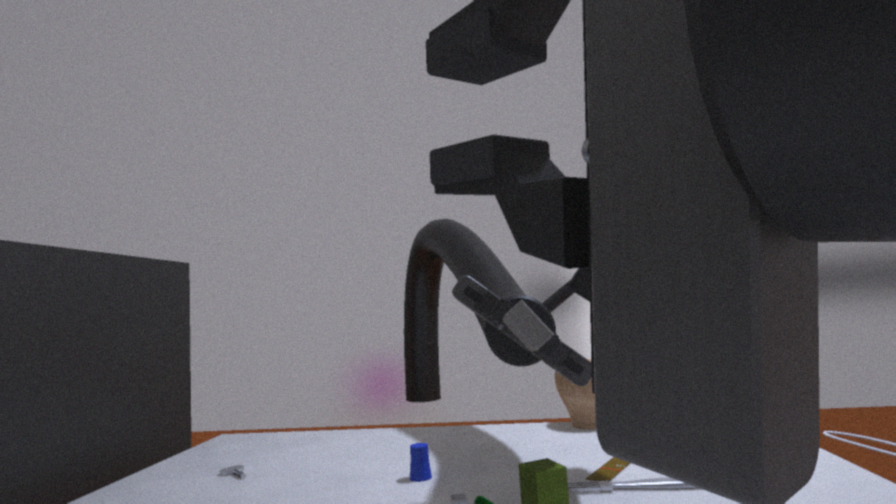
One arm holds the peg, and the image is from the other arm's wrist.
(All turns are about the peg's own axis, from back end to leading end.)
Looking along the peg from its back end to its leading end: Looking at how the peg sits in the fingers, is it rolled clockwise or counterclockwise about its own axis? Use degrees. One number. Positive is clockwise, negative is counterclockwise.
-12
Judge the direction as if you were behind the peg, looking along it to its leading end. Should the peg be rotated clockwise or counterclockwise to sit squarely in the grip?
Clockwise
